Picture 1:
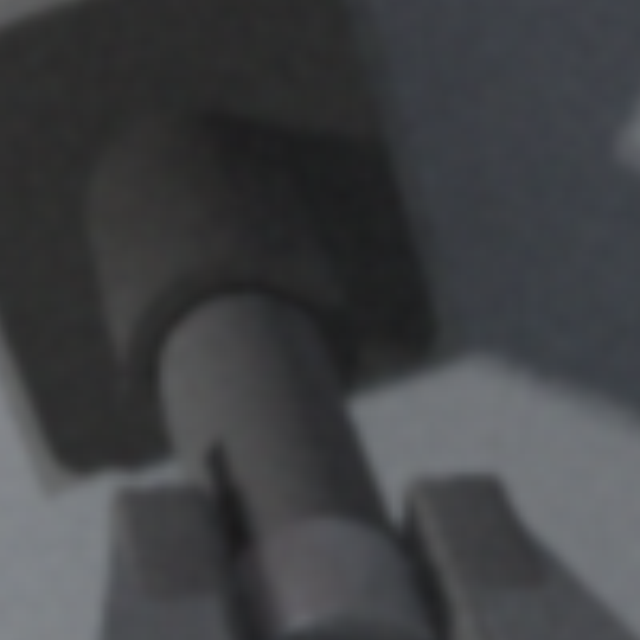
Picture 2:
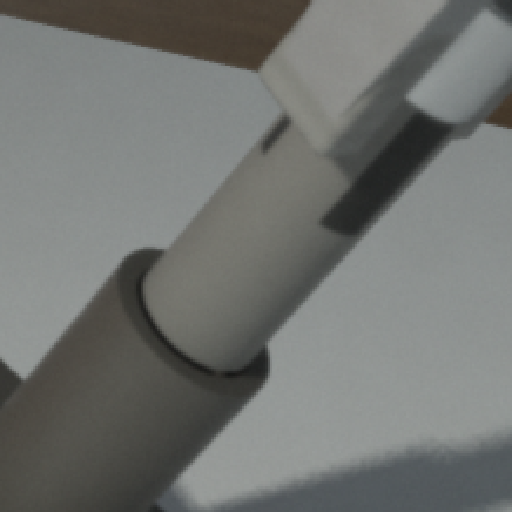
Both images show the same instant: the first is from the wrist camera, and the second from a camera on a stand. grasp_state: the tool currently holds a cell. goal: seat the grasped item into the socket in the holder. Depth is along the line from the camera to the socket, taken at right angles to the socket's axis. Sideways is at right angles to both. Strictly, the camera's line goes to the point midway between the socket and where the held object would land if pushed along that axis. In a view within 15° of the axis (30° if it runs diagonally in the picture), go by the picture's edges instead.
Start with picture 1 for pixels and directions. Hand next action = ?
It's lined up and straight, so slide it straight in.
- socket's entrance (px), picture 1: [240, 367]
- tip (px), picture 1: [242, 368]
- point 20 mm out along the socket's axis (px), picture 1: [277, 481]
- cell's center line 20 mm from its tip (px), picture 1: [277, 482]
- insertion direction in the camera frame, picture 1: [-0.03, -0.54, 0.84]
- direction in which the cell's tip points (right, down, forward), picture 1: [-0.03, -0.54, 0.84]
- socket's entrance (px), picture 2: [195, 321]
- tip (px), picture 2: [196, 320]
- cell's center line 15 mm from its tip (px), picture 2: [278, 226]
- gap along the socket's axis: 0.2 mm
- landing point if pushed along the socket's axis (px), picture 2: [195, 321]
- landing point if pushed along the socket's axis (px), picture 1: [241, 367]
